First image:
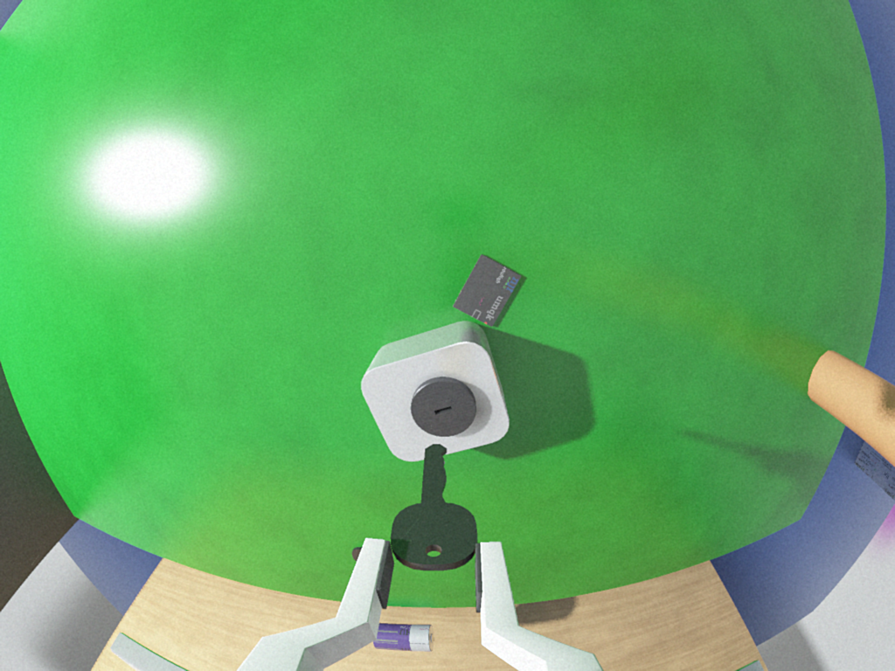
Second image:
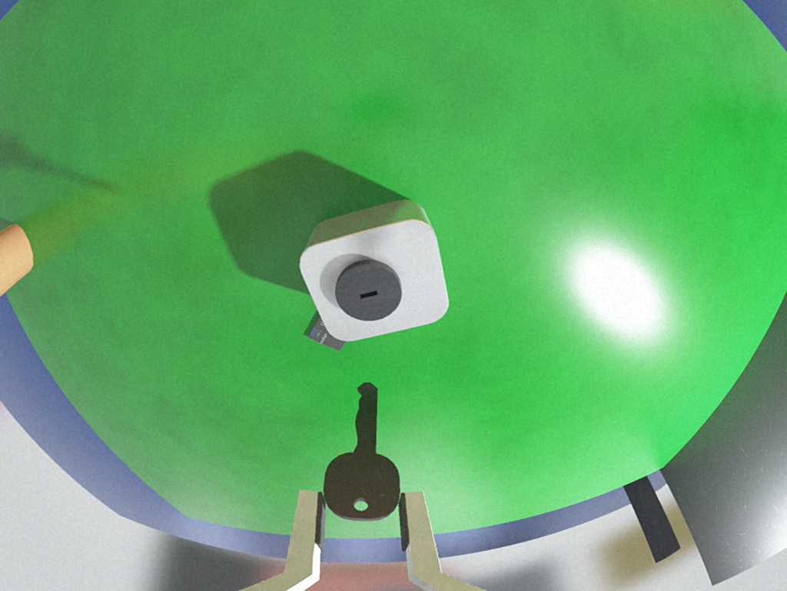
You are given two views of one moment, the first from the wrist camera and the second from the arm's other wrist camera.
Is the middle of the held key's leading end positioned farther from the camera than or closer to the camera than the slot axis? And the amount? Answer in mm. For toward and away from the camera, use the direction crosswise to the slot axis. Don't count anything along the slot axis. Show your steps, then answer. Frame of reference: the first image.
The first image: tip at (436, 445), slot at (443, 410)
The second image: tip at (367, 383), slot at (368, 294)
Let g be the gap along the axis, d the offset away from the first image's camera, and s the offset to the right in the first image
s ≈ -1.3 mm
In the first image it looks 13.0 mm out along the axis: 0.51 g + 0.86 d + 0.01 s = 13.0
In the second image it looks 33.8 mm out along the axis: 0.53 g - 0.84 d - 0.09 s = 33.8
Solving: g = 45.1 mm, d = -11.6 mm
Final answer: Closer, 11.6 mm
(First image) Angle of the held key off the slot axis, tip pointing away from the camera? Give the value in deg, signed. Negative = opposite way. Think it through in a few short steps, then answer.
Tip at (436, 445)
50 mm back along its center line: (433, 558)
If it were straight, that would be at (424, 559)
The difference has a component of 2.1 px closer to the camera
At about 2.21 px/mm, that's 2.1 / 2.21 = 1.0 mm
Its rear end leans asin(1.0 / 50) = 1° that way, so its tip points farther from the camera
Final answer: 1
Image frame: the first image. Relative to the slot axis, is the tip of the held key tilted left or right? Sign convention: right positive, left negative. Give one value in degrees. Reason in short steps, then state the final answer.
Tip at (436, 445)
50 mm back along its center line: (433, 558)
If it were straight, that would be at (424, 559)
The difference has a component of 8.7 px right
At about 4.06 px/mm, that's 8.7 / 4.06 = 2.1 mm
Its rear end leans asin(2.1 / 50) = 2° that way, so its tip points left
Final answer: -2
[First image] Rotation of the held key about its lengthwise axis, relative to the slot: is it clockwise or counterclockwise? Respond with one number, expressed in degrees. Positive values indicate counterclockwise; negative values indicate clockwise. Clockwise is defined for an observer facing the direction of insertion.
-17
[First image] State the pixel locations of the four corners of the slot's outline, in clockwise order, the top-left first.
(434, 410), (450, 406), (452, 410), (435, 414)
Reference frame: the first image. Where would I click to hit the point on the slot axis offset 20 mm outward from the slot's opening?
(441, 433)
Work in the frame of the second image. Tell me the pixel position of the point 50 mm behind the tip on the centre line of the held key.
(360, 510)
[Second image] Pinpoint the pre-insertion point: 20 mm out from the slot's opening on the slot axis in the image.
(368, 320)
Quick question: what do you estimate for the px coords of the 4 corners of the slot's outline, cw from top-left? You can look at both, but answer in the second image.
(359, 294), (376, 290), (378, 294), (360, 298)
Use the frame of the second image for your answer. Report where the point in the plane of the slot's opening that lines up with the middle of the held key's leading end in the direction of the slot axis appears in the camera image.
(368, 315)
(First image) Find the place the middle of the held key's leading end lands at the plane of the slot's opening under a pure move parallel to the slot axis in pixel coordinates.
(442, 388)
